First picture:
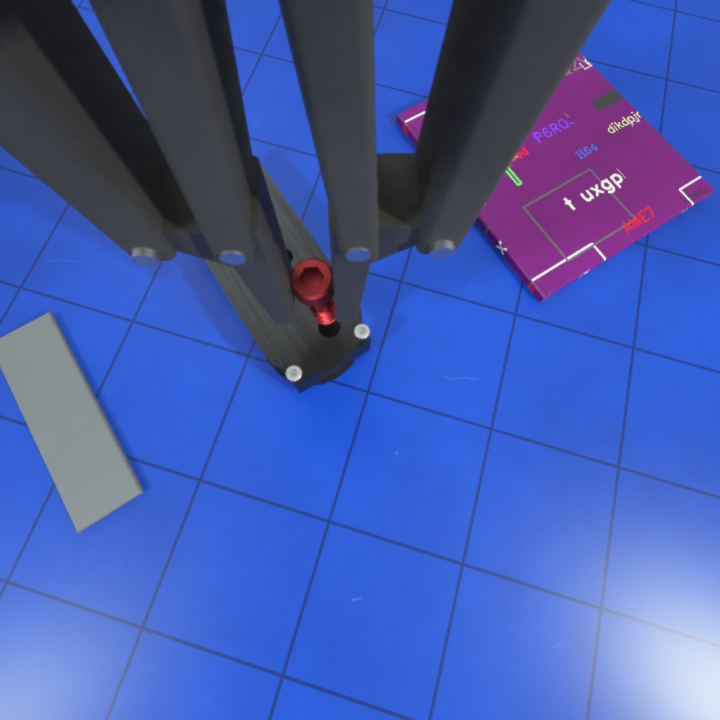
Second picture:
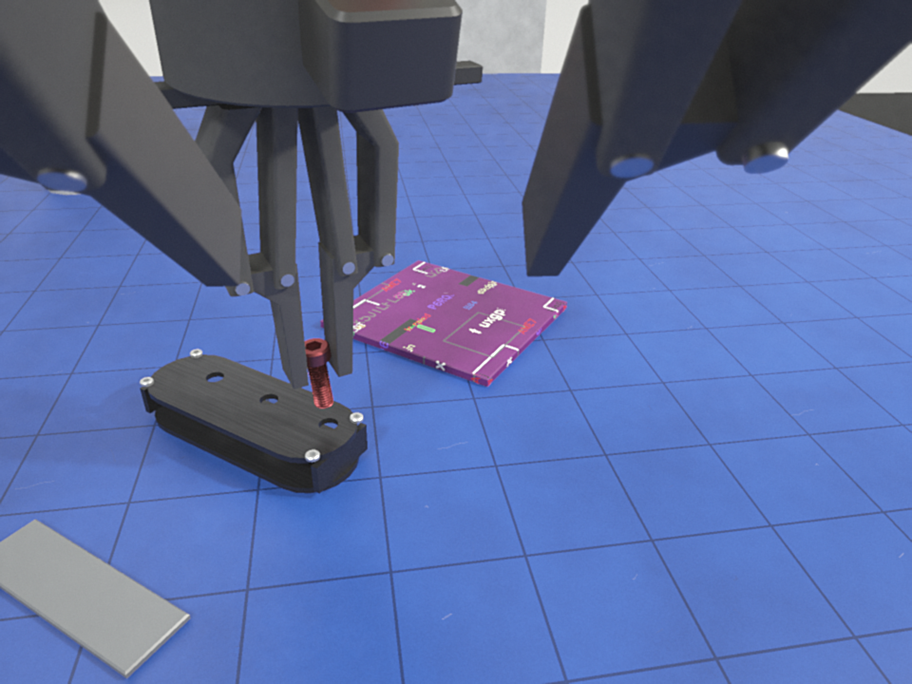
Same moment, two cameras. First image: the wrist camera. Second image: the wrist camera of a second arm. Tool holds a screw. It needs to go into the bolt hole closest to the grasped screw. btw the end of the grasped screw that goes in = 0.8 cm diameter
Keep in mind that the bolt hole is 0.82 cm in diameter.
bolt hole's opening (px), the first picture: (329,326)
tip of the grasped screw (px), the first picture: (325,314)
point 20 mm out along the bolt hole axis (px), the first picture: (326,304)
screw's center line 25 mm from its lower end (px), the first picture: (313,283)
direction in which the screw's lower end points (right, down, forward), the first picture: [0.06, 0.24, 0.97]
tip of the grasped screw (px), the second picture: (324,402)
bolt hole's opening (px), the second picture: (328,423)
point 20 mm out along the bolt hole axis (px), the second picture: (324,385)
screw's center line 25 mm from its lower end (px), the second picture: (314,354)
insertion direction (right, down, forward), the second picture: [-0.02, 0.85, 0.52]
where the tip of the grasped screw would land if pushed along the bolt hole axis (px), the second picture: (326,424)
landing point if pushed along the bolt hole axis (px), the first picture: (327,325)
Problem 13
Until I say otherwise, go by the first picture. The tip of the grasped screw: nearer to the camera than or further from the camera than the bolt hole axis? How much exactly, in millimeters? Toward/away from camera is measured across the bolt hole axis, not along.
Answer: further, 0.4 mm
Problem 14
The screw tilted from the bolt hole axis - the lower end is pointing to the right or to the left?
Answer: right
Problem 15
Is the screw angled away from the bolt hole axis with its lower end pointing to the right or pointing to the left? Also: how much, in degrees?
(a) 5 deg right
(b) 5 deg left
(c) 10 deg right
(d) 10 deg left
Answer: a
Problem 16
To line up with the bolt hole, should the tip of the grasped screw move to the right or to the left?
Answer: right
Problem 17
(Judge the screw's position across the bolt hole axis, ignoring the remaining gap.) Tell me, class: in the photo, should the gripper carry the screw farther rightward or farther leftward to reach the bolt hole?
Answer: It should carry it farther rightward.
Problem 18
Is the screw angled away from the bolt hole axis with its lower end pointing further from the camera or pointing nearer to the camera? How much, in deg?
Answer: further, 1 deg
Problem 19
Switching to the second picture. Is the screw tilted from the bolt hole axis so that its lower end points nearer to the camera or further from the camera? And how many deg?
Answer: further, 3 deg
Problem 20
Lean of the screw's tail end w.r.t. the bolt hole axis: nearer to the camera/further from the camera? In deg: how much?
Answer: nearer, 3 deg
